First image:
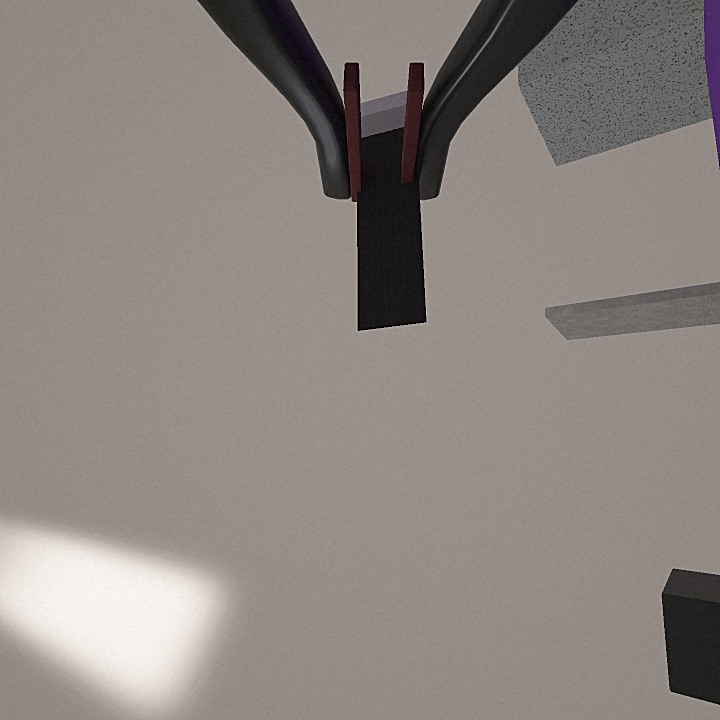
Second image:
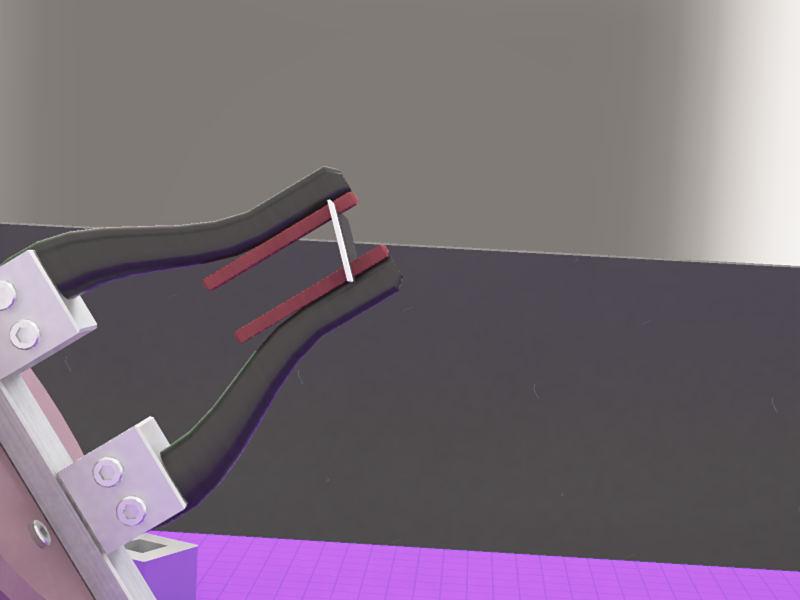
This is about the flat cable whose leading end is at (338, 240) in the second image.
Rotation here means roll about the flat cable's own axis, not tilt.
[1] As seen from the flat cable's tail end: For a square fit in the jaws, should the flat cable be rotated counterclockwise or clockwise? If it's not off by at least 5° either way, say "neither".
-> Clockwise

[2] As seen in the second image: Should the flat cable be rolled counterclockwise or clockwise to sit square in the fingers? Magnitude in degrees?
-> 17° counterclockwise
